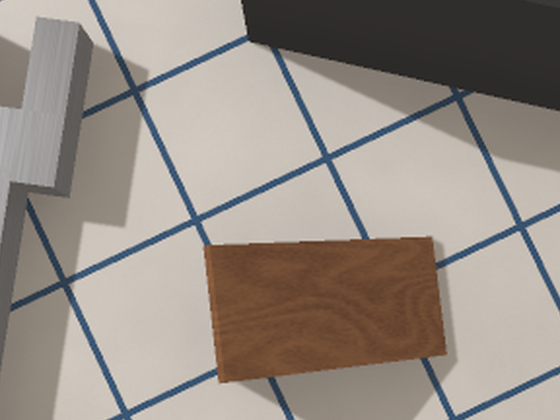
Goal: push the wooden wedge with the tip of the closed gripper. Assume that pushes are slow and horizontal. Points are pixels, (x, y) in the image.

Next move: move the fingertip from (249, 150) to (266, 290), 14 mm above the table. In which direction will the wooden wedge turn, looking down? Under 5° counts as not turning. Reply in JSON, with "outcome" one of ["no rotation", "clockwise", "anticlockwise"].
{"outcome": "anticlockwise"}
